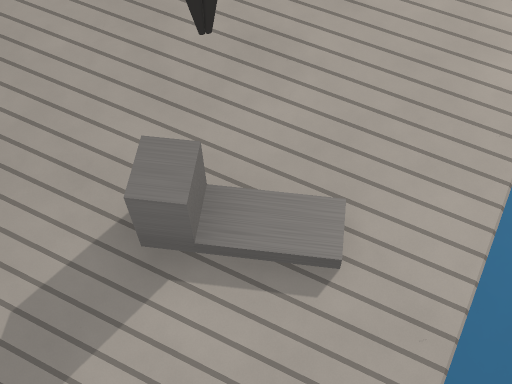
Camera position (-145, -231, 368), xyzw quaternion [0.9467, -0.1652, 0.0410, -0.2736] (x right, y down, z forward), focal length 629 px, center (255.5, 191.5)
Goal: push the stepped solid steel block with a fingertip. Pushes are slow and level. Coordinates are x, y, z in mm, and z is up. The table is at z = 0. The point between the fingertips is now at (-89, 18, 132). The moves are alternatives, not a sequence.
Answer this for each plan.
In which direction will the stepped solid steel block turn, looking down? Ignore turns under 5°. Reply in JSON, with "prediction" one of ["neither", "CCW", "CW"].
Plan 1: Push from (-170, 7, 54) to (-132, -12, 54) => {"prediction": "neither"}
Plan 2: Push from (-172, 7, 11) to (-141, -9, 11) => {"prediction": "neither"}
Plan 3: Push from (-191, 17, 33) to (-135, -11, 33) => {"prediction": "neither"}
